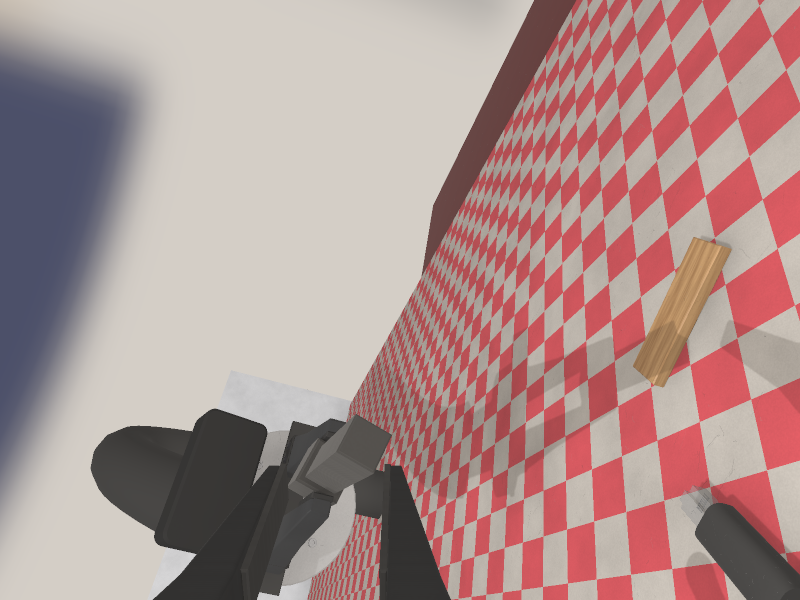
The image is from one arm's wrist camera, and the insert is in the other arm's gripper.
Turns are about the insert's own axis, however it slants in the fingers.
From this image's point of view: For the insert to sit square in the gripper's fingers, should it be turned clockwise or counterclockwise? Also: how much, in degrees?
counterclockwise, 15 degrees
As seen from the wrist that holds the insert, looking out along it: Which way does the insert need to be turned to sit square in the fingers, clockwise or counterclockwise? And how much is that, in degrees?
clockwise, 15 degrees
